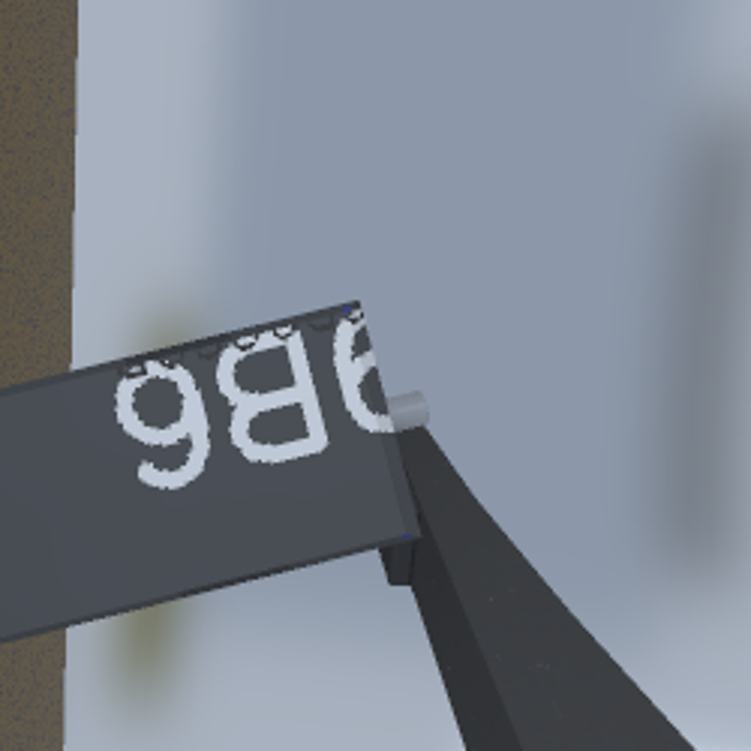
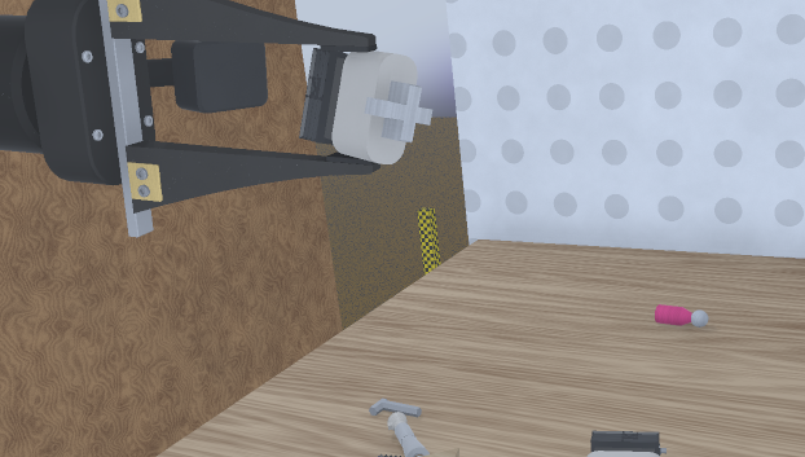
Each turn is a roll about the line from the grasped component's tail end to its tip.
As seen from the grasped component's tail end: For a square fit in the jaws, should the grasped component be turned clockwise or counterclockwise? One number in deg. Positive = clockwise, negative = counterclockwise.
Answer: 15.0
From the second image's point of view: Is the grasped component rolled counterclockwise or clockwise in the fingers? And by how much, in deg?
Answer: clockwise, 15.0°
